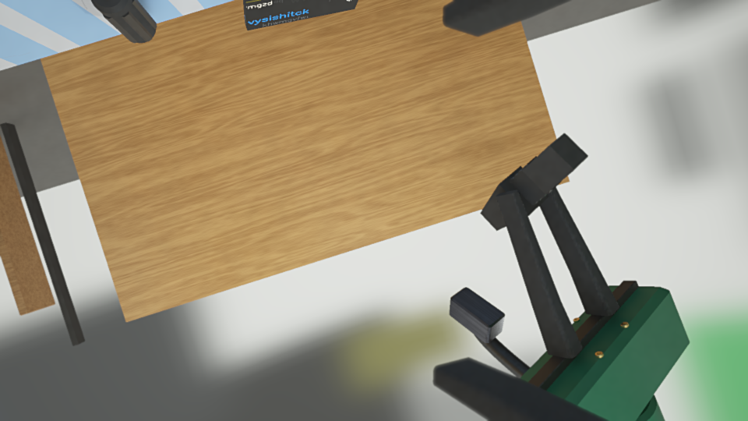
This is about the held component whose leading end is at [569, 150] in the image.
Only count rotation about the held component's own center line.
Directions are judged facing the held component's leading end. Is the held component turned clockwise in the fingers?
no
